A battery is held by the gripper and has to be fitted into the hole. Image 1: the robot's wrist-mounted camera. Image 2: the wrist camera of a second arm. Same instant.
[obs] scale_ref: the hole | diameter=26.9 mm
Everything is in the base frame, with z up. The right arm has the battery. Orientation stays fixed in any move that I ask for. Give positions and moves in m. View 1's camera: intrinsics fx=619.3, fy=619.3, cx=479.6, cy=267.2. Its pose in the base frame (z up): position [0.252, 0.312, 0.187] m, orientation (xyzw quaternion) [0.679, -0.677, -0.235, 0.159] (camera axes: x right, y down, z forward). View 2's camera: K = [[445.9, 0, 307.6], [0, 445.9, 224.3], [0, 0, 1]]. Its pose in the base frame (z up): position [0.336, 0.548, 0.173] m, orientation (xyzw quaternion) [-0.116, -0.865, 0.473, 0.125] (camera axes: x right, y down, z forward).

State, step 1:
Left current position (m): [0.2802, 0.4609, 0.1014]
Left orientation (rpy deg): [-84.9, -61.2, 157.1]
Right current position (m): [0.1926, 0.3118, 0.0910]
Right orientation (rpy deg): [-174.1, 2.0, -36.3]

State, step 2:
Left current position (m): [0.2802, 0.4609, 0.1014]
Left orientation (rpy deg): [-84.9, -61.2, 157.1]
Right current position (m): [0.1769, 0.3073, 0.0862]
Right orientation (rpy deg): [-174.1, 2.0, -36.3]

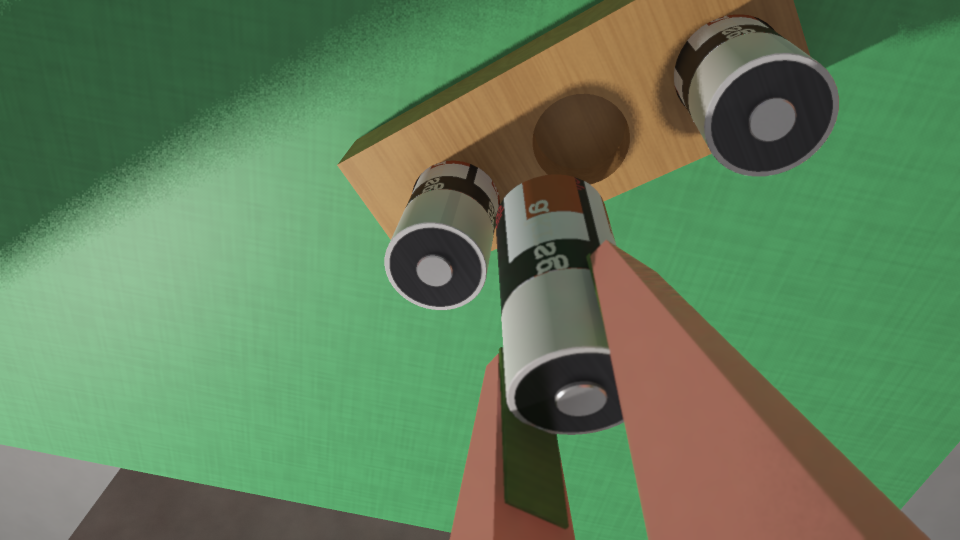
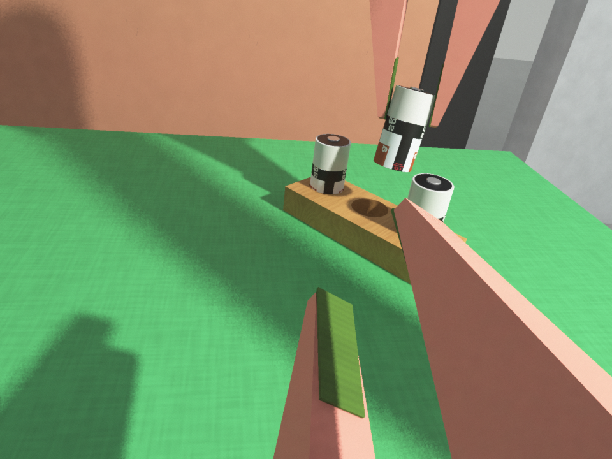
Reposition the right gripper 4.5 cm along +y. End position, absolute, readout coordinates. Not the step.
[0.1769, 0.3523, 0.0862]

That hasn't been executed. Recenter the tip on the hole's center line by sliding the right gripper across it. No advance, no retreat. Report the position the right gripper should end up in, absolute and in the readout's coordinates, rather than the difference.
[0.1825, 0.2994, 0.0862]
